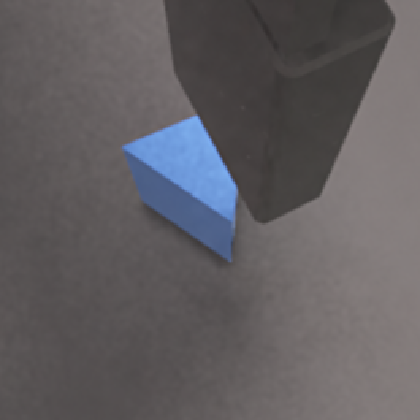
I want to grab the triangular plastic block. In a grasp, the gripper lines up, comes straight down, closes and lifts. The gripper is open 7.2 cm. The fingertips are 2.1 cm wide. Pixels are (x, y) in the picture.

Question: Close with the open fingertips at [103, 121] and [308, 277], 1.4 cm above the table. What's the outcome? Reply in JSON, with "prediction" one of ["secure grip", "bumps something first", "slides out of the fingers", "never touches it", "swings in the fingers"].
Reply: {"prediction": "secure grip"}
